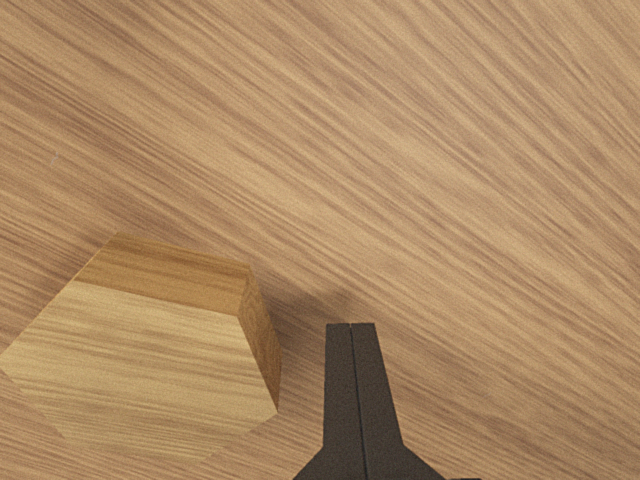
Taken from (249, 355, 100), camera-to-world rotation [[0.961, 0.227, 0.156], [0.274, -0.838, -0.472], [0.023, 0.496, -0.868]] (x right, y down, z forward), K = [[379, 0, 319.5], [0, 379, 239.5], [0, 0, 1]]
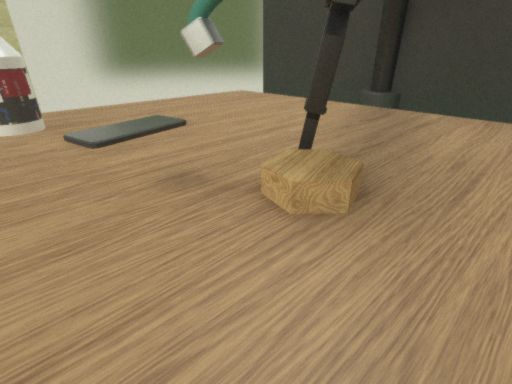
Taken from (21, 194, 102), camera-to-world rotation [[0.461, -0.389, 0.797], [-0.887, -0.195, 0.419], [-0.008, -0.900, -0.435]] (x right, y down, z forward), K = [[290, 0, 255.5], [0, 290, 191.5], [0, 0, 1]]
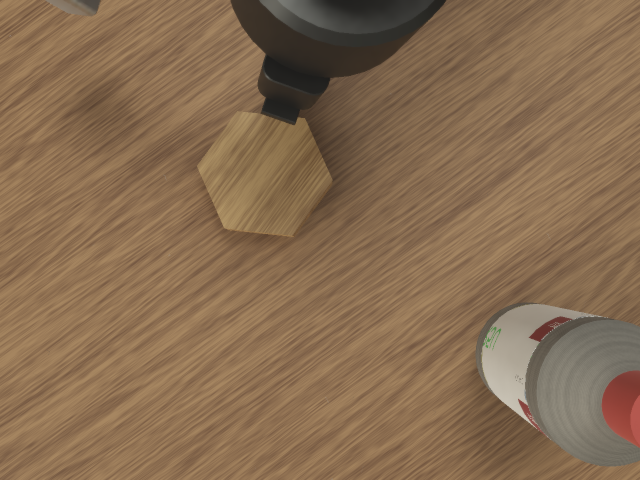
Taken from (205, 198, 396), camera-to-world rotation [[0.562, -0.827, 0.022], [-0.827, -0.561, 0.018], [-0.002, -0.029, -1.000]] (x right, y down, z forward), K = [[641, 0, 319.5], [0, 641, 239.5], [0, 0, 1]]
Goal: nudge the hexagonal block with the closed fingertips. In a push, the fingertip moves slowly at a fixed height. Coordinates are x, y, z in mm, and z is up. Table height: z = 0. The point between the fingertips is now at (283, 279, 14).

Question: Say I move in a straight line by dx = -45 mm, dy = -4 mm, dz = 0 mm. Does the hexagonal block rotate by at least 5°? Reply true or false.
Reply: true
